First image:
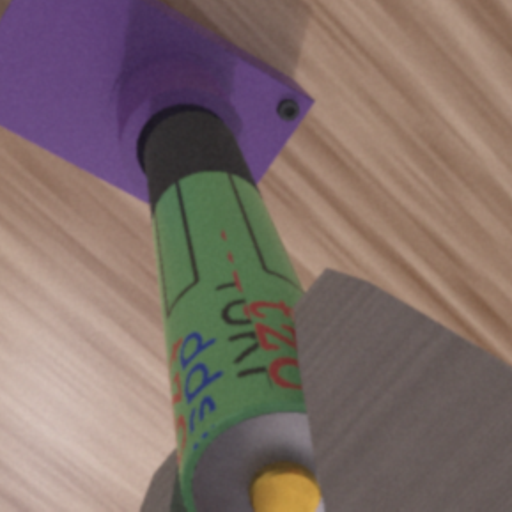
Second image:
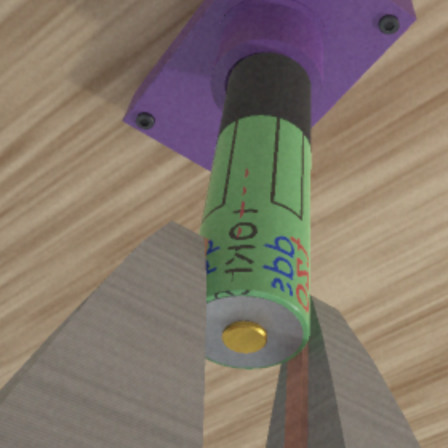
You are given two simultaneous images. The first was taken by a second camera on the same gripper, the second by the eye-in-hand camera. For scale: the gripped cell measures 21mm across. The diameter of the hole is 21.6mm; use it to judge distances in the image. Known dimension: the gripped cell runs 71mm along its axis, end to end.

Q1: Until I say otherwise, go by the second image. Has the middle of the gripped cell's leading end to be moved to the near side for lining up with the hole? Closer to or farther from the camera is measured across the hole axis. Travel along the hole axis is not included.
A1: No
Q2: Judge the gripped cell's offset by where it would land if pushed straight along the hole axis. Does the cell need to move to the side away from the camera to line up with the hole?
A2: Yes
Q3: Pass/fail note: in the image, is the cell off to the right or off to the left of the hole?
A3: Off to the right
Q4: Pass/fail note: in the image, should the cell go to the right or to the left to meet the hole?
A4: To the left
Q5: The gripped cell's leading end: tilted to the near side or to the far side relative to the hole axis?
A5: Near side
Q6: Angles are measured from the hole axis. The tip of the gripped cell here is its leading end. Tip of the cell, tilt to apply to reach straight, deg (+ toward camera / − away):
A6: -2°
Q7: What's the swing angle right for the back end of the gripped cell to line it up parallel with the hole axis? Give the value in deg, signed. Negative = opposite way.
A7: -1
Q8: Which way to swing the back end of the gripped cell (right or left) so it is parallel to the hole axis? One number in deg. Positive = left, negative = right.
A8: +1
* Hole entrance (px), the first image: [183, 148]
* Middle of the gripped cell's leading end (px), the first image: [191, 154]
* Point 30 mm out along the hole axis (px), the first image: [210, 229]
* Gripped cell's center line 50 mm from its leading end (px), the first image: [240, 333]
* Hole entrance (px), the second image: [266, 88]
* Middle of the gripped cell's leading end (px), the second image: [269, 86]
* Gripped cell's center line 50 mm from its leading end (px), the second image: [254, 238]
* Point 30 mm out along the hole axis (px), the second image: [255, 164]
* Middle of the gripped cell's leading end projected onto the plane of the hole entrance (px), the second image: [270, 84]
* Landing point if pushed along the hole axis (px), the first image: [190, 151]
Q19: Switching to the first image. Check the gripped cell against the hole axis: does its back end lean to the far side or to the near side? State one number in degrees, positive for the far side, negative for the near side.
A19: 0
